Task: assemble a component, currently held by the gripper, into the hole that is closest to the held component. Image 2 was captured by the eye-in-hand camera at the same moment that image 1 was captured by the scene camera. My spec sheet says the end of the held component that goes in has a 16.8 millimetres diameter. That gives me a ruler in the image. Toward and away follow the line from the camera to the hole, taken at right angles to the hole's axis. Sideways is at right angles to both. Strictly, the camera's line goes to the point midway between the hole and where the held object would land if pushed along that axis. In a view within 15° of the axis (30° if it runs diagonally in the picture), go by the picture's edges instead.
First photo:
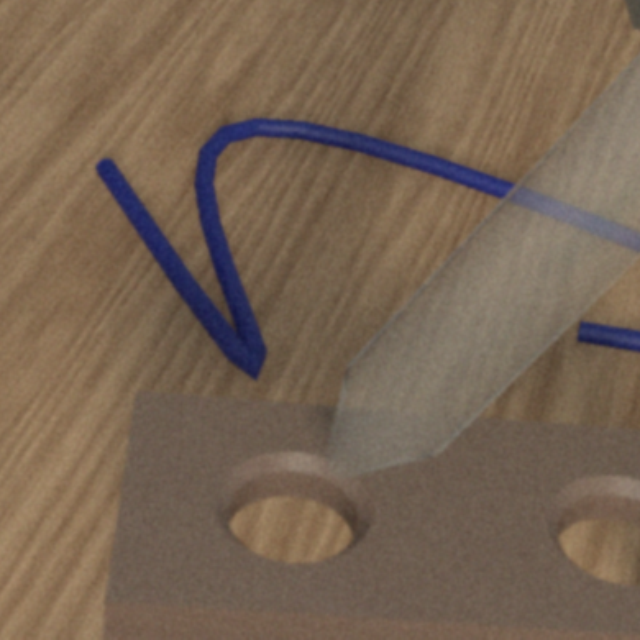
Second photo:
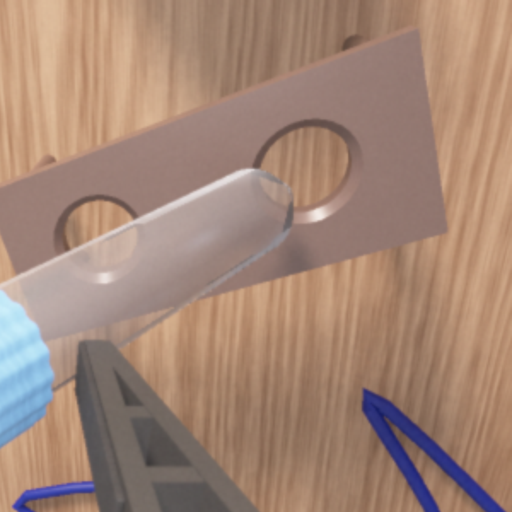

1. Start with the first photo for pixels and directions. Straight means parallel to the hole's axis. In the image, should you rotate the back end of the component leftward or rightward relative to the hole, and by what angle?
Leftward, 26°

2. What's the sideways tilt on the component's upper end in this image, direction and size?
Right, 26°

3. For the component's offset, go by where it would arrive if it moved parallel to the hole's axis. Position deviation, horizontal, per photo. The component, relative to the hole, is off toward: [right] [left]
Right

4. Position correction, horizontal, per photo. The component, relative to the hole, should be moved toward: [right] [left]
Left

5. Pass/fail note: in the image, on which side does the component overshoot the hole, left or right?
Right

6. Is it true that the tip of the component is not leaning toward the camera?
Yes

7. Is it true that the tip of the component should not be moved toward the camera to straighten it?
No

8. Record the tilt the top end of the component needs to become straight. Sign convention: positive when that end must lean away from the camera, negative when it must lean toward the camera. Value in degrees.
7°

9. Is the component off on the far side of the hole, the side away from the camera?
Yes

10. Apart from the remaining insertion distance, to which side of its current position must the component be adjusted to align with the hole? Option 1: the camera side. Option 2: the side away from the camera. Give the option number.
1

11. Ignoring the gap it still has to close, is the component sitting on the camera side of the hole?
No
